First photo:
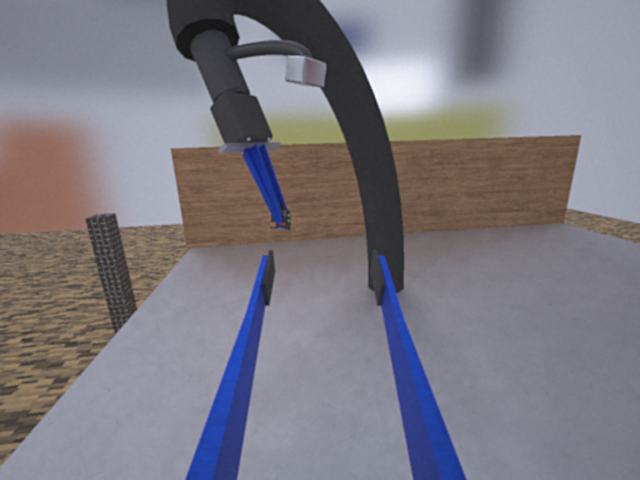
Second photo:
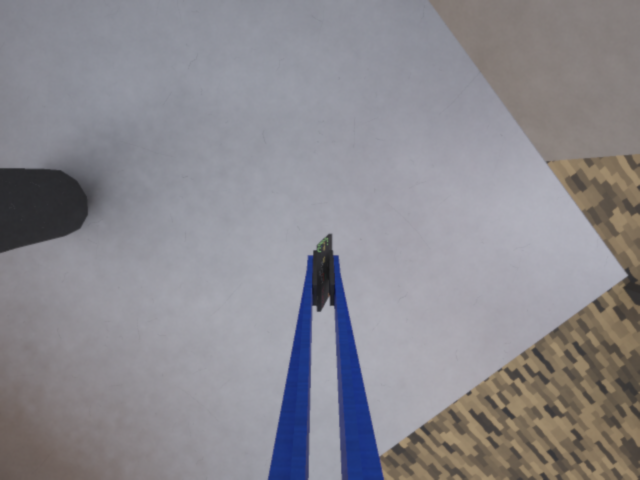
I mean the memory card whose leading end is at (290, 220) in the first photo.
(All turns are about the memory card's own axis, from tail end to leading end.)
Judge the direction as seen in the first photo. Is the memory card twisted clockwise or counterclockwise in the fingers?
Clockwise

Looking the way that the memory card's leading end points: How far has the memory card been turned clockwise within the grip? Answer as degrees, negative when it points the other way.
-14

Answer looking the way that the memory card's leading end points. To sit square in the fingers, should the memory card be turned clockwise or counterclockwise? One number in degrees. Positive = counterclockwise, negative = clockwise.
-14
